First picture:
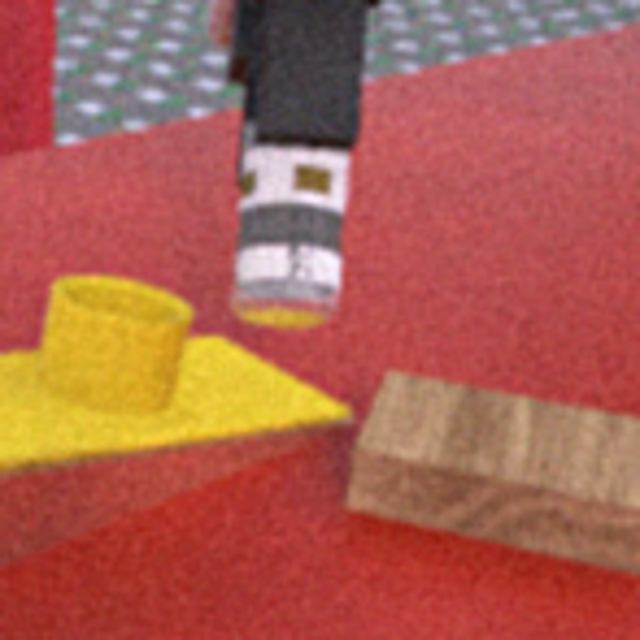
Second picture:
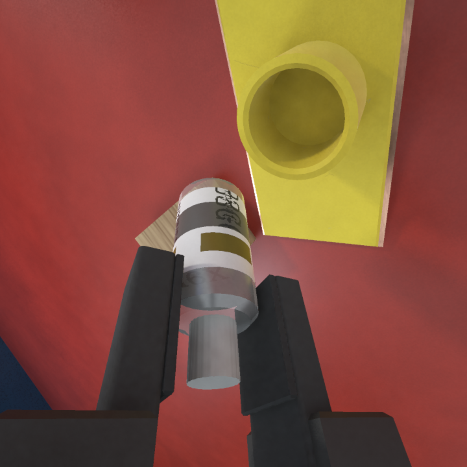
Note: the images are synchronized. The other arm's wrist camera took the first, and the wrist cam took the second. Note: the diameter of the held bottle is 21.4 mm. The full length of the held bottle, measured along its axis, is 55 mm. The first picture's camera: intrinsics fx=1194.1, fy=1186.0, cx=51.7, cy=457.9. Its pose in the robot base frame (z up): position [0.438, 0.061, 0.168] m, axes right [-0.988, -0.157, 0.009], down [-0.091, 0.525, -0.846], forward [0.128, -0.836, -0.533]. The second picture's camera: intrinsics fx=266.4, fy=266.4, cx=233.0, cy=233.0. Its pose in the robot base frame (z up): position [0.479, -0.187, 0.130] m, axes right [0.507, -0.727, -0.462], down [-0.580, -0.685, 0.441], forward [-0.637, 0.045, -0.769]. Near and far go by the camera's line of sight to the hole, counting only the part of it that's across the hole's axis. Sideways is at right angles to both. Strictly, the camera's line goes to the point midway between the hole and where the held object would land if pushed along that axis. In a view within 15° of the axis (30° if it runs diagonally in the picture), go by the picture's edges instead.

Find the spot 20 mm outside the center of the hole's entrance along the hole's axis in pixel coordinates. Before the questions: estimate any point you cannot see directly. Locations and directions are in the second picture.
[264, 159]
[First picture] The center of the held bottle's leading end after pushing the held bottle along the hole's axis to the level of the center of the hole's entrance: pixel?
[277, 341]
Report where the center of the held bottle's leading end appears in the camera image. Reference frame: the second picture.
[211, 200]
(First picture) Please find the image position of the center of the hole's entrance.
[123, 299]
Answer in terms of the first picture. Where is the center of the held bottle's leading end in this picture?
[283, 318]
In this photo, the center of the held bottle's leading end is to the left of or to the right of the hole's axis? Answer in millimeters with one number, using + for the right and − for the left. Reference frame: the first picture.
+34.0
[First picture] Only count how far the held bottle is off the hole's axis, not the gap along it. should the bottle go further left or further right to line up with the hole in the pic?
further left
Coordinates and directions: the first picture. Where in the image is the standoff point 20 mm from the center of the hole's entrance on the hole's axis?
[142, 209]
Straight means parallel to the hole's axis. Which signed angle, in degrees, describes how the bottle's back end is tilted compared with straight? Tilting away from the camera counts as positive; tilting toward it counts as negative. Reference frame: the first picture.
+28°
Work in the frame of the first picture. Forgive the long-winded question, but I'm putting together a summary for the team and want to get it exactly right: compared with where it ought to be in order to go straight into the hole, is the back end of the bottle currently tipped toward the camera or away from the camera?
Away
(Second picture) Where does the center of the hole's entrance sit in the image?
[291, 125]
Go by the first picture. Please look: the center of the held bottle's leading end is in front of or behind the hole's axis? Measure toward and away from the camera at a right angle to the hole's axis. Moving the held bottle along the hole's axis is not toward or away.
in front
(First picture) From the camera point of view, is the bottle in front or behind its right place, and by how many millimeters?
In front, 4.9 mm
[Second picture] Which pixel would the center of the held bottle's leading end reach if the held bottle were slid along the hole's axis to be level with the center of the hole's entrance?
[219, 192]
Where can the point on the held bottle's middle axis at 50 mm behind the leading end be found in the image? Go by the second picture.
[213, 358]
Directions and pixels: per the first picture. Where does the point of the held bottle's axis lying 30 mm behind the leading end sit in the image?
[293, 178]
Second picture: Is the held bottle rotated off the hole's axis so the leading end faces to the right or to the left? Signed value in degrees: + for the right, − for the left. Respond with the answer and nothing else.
-27
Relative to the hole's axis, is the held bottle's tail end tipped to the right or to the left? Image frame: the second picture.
right
